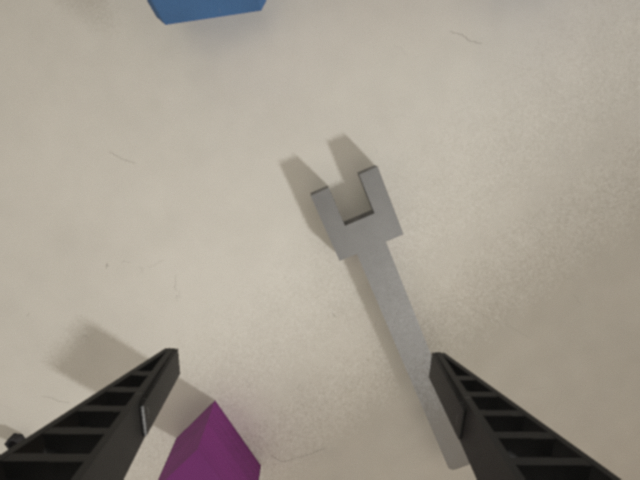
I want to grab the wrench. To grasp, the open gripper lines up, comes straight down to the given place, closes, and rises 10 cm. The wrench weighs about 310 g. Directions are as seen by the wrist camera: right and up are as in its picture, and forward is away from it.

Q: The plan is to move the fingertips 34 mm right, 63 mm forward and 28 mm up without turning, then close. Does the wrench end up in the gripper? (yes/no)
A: no
